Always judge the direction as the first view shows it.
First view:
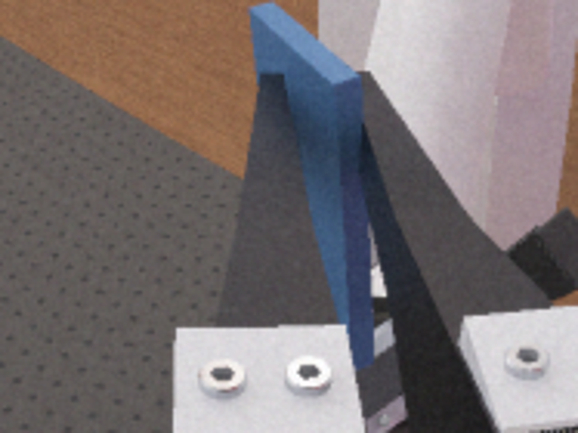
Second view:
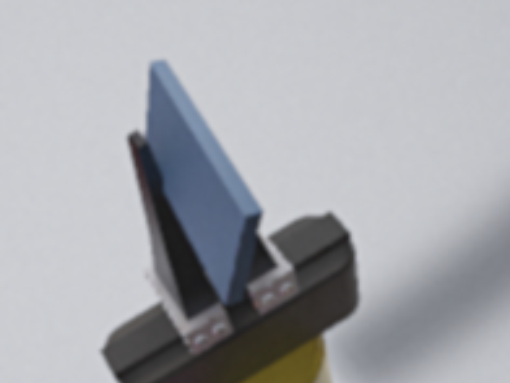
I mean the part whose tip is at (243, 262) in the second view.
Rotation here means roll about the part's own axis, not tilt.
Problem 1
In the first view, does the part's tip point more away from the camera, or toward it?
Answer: Away
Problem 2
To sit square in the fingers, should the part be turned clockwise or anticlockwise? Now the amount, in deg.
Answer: Clockwise, 20°
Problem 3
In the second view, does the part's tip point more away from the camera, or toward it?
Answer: Toward
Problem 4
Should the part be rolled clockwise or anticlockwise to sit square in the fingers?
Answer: Clockwise
